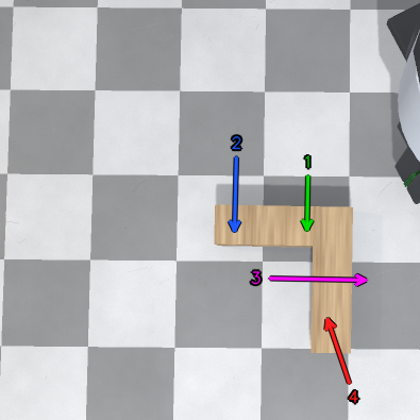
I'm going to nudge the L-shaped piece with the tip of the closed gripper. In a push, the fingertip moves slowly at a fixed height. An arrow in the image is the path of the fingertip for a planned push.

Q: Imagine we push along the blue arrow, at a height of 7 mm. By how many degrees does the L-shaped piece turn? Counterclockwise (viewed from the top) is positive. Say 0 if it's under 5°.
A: 24
